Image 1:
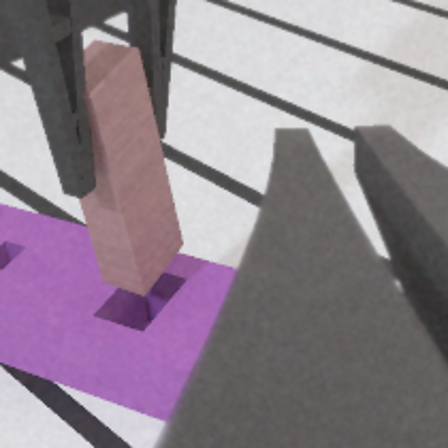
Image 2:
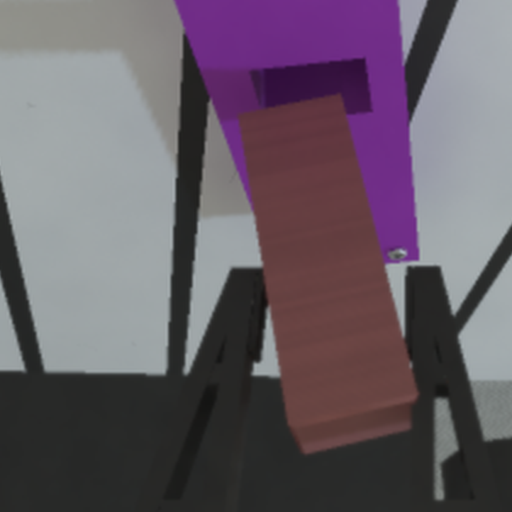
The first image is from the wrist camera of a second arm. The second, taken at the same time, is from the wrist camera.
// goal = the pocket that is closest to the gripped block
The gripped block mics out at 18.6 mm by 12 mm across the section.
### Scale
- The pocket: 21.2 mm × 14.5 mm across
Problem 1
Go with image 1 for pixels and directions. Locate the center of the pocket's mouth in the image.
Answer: [141, 297]

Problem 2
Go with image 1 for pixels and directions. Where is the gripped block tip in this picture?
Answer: [144, 265]

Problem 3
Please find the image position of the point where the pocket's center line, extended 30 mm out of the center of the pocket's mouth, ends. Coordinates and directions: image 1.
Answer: [125, 197]

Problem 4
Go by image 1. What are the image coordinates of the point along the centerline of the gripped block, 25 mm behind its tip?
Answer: [124, 189]

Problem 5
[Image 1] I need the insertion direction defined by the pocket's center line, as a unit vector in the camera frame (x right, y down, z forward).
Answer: [0.09, 0.86, 0.50]

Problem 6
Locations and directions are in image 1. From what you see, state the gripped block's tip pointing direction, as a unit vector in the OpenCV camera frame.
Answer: [0.15, 0.79, 0.59]

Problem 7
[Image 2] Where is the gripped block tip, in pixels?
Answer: [294, 123]

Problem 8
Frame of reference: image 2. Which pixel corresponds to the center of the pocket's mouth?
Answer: [313, 92]

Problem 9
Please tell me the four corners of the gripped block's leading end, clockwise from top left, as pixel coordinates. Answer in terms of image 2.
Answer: [241, 113], [337, 94], [343, 133], [253, 151]

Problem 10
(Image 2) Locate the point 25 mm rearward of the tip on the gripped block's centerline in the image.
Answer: [317, 232]

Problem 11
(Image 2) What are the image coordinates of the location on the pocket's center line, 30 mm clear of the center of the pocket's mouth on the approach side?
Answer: [319, 222]

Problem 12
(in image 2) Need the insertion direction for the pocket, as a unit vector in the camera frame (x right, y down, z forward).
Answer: [-0.10, -0.85, 0.52]

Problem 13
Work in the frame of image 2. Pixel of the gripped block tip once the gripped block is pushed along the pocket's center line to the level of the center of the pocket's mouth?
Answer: [293, 95]

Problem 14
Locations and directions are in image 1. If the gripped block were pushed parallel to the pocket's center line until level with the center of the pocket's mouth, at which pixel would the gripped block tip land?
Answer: [148, 287]

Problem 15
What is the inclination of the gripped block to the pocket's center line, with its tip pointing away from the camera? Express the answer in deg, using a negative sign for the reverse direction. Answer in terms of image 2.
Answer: 1

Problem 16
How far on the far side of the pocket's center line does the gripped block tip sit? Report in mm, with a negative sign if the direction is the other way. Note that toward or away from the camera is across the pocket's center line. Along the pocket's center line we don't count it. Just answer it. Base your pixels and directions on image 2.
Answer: 0.7

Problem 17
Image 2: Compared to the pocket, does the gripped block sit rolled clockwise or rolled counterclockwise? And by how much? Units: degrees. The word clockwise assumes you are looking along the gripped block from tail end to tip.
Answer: clockwise, 1°

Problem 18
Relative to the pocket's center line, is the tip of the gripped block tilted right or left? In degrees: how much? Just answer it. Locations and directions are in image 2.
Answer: left, 7°

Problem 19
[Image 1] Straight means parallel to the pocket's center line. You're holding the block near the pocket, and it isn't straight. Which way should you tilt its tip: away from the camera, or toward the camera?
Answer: toward
